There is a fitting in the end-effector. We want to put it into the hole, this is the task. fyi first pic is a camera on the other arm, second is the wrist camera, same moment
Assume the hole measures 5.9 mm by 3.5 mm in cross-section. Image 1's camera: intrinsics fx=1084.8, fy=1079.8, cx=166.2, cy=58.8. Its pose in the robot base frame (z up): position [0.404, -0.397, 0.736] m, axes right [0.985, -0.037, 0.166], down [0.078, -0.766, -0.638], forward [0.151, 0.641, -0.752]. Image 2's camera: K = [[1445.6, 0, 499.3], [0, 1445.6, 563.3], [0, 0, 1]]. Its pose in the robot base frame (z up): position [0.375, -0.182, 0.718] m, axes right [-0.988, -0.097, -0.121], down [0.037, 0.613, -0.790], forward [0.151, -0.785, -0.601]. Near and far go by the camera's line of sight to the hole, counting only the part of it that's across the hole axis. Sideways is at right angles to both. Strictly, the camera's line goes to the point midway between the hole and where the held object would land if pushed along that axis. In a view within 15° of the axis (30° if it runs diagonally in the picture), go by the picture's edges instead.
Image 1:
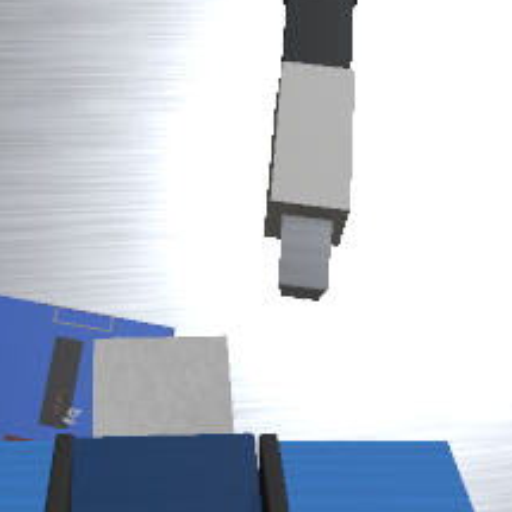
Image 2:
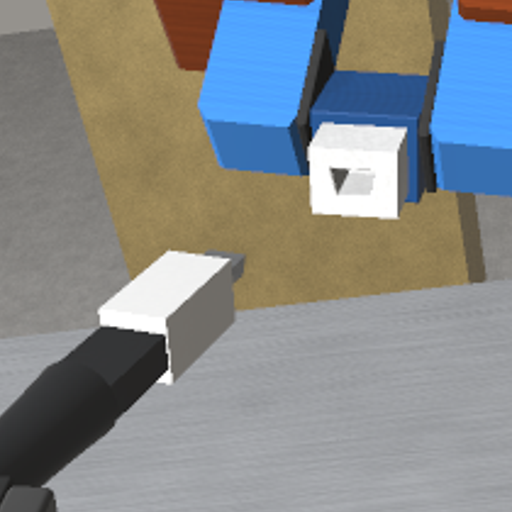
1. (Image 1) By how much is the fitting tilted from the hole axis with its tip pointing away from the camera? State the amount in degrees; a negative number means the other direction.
+1
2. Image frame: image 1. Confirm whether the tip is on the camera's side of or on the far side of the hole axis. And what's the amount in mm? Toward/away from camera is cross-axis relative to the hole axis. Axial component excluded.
Far side, 9.0 mm
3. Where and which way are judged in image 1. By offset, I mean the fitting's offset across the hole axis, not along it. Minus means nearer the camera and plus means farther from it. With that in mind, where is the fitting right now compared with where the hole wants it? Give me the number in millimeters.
+9.0 mm
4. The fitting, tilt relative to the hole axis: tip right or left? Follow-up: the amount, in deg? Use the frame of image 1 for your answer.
Left, 10 degrees
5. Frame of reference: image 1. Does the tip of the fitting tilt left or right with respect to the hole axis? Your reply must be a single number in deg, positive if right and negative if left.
-10
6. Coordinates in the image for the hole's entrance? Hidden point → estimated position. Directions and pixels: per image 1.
[159, 358]
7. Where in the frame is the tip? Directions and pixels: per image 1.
[301, 293]
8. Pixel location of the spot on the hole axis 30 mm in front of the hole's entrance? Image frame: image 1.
[151, 88]
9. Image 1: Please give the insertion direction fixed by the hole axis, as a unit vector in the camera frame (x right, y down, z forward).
[0.03, 0.78, -0.62]
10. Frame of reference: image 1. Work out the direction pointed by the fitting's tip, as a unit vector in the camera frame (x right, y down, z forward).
[-0.13, 0.80, -0.59]
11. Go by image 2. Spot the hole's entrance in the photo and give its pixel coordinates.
[353, 183]
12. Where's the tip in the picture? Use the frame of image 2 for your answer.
[228, 262]
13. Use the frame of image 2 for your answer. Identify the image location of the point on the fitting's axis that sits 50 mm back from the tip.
[23, 450]
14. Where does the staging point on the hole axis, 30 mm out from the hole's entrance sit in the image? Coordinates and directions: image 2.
[305, 285]
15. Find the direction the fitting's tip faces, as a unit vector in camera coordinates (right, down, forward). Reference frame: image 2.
[0.26, -0.54, 0.80]
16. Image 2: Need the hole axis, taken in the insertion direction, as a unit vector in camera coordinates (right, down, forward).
[0.10, -0.59, 0.80]
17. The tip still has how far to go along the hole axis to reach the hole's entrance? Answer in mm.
9.7 mm
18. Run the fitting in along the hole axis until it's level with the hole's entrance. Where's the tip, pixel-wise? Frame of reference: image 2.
[246, 231]
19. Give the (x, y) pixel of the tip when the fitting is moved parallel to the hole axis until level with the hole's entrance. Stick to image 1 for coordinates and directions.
[312, 387]
